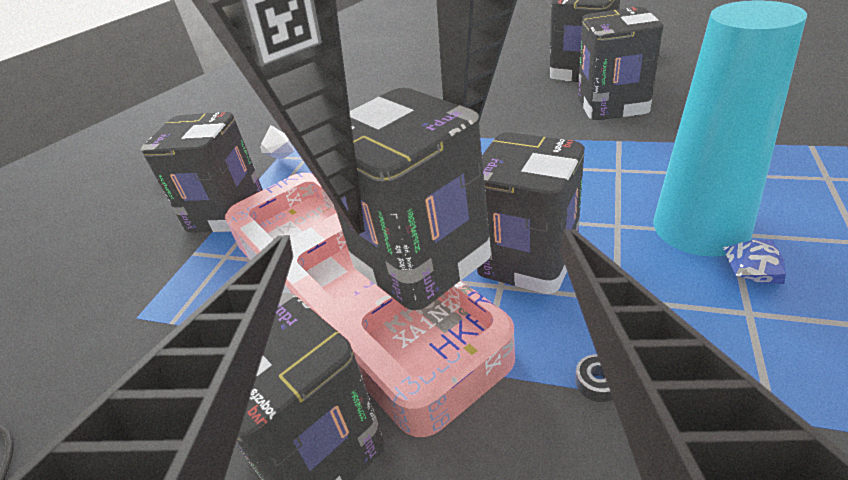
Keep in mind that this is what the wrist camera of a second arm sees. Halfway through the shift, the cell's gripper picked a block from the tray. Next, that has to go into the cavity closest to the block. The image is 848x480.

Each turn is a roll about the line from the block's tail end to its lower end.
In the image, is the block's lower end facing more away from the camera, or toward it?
away

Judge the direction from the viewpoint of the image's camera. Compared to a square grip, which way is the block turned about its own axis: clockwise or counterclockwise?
counterclockwise

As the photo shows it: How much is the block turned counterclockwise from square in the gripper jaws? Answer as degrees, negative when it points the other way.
2

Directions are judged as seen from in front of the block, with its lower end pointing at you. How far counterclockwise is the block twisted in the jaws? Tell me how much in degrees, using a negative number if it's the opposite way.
-2
